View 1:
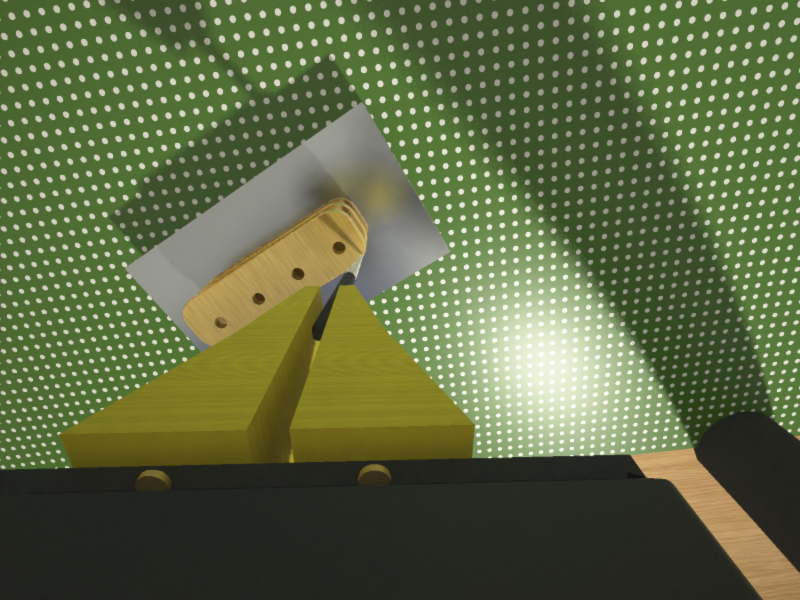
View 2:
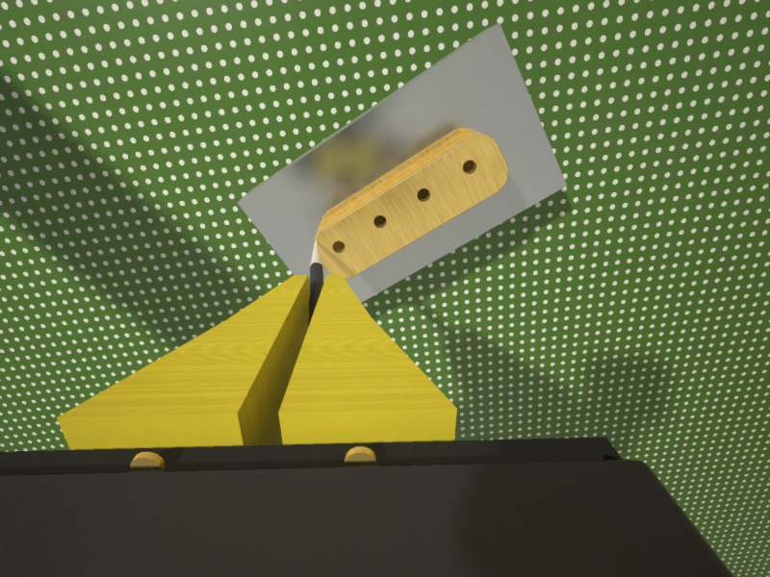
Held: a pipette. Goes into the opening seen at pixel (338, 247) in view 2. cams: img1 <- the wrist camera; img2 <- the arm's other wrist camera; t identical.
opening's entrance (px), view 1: x=338, y=248
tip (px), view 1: x=362, y=254
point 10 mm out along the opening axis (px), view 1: x=336, y=253
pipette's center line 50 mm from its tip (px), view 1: x=342, y=290
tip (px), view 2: x=316, y=241
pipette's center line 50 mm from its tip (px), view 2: x=316, y=281
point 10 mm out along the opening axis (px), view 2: x=337, y=254
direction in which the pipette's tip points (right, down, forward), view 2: [-0.13, -0.44, 0.89]
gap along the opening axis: 0.2 mm
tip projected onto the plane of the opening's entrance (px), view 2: x=316, y=241
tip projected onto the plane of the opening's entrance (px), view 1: x=362, y=254

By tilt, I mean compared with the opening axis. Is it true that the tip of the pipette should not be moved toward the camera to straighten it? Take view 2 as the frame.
No

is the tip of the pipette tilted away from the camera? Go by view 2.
yes

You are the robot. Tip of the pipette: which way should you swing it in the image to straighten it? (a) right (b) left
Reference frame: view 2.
a

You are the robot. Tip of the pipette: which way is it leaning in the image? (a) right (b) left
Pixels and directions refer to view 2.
b
